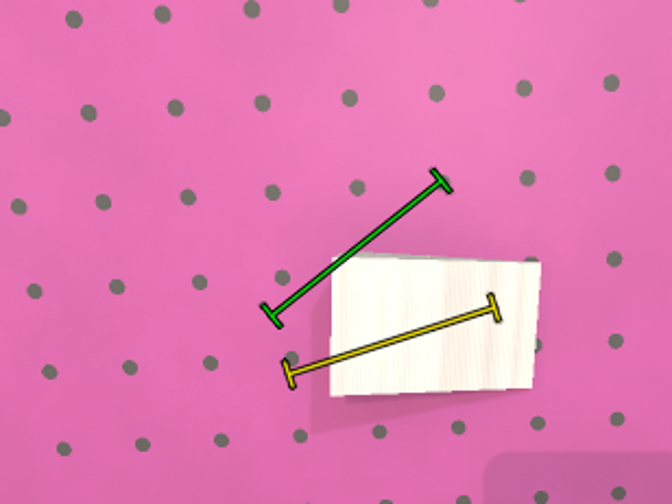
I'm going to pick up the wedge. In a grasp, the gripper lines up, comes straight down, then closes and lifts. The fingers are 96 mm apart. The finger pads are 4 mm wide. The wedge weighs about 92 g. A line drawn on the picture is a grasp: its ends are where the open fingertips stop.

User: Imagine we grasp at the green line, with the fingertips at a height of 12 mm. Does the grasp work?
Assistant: No.
